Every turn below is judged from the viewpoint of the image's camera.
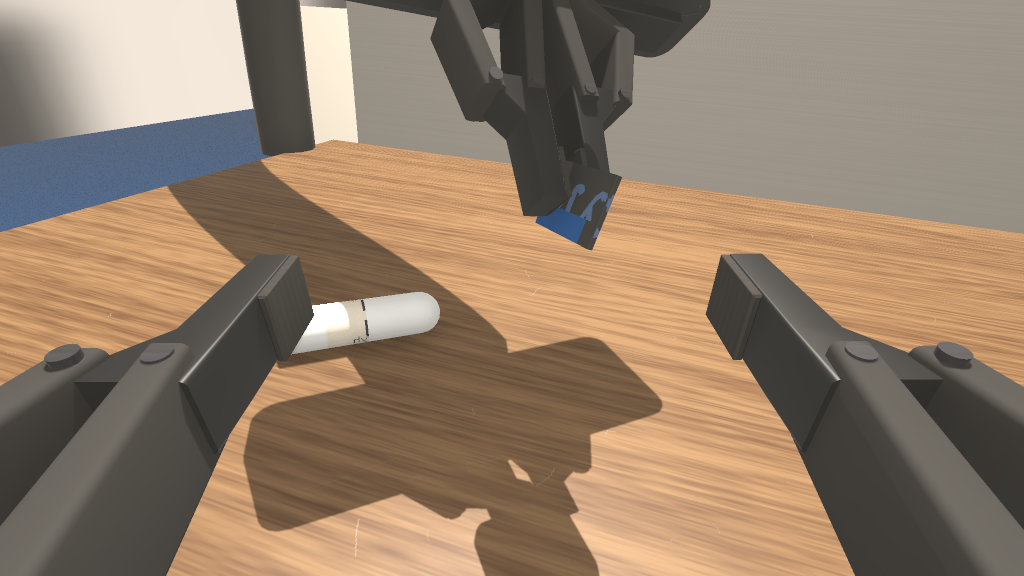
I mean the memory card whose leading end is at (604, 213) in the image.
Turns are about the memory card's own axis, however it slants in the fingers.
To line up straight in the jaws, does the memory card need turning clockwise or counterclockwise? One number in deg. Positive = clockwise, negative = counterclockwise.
-16

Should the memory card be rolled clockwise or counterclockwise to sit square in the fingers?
Counterclockwise
